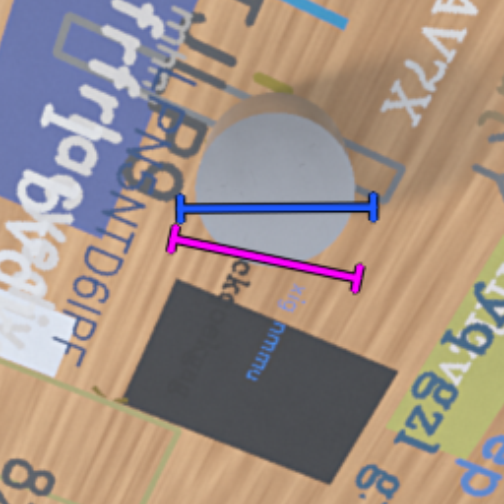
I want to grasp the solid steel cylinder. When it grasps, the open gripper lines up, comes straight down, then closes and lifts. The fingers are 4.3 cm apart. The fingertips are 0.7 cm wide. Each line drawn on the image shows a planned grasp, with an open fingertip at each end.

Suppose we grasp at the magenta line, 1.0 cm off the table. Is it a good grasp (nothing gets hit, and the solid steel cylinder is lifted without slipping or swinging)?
No.
